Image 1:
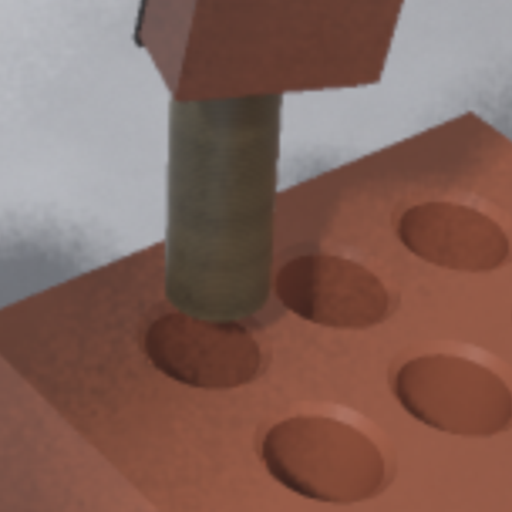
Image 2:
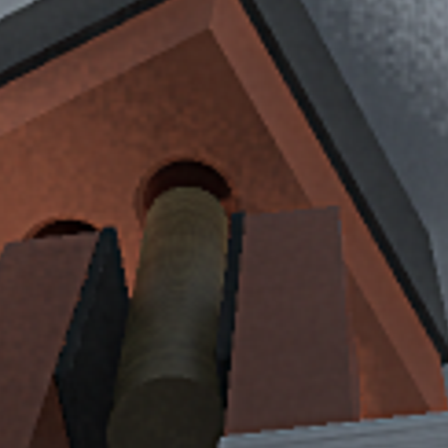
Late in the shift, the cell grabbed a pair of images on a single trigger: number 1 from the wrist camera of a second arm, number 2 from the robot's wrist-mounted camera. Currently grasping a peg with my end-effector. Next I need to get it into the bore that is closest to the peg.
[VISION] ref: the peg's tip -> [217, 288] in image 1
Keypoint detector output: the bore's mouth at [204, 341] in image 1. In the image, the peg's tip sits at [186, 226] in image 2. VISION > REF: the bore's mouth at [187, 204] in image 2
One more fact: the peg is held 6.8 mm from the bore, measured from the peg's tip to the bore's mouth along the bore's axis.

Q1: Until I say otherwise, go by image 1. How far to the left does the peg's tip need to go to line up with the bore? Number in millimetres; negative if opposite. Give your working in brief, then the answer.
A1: Leading end at [217, 288], bore at [204, 341]
Gap along the axis ≈ 6.8 mm
Pushed straight in, it lands at [204, 338]
Its miss has a component of 1.0 px to the left
Scale that way ≈ 10.14 px/mm
Offset = 1.0 / 10.14 = 0.1 mm
Answer: -0.1
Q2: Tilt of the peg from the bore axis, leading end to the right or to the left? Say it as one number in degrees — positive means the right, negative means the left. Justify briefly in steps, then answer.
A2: Leading end at [217, 288]
20 mm back along its center line: [224, 123]
If it were straight, that would be at [258, 128]
The difference has a component of 33.8 px to the left
At about 10.94 px/mm, that's 33.8 / 10.94 = 3.1 mm
Its rear end leans asin(3.1 / 20) = 9° that way, so its leading end points to the right
Answer: 9
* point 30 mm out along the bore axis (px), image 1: [265, 104]
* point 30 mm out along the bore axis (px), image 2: [166, 312]
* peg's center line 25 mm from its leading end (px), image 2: [182, 290]
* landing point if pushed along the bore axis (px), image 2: [190, 205]
